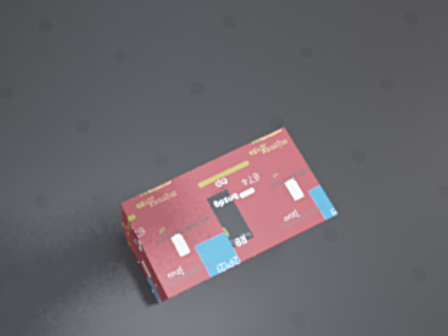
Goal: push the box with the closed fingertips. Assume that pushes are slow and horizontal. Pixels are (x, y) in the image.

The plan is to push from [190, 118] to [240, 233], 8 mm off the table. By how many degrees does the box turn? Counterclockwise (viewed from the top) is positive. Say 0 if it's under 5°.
-22
